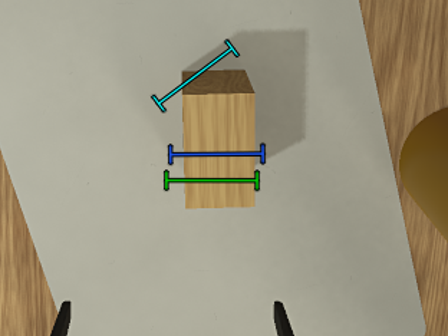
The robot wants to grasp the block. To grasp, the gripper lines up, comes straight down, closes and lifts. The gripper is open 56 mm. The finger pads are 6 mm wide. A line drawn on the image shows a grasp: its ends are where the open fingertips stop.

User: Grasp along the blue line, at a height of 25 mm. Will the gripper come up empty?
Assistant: No.
